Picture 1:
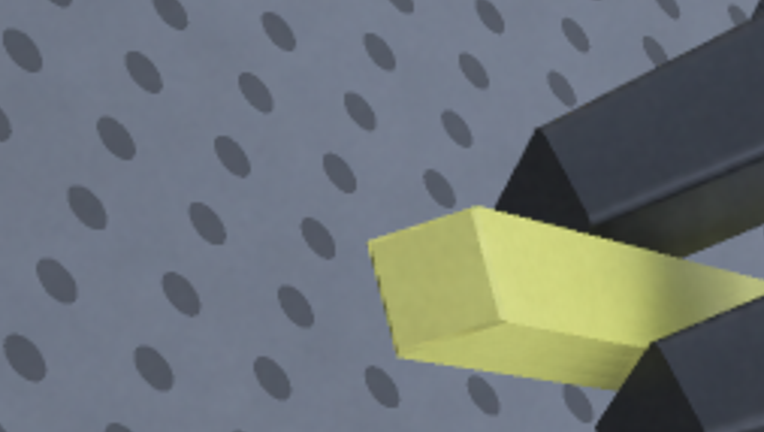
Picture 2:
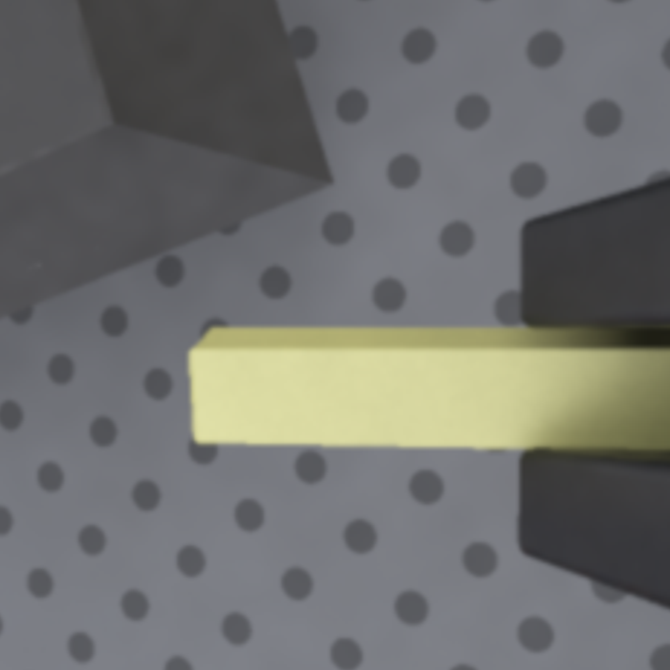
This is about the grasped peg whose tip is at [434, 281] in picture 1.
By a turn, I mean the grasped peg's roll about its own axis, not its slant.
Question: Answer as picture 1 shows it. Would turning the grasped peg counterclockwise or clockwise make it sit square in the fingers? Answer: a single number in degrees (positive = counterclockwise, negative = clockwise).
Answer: 13

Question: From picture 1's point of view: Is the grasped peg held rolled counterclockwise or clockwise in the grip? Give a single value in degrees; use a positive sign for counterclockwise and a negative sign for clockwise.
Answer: -13

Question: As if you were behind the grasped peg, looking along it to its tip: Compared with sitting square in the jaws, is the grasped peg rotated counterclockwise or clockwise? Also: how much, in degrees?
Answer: counterclockwise, 13°

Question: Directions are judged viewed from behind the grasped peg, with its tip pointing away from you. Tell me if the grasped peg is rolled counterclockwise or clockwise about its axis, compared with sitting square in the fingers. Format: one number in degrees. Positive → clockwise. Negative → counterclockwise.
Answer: -13

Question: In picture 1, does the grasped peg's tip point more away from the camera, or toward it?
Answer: toward
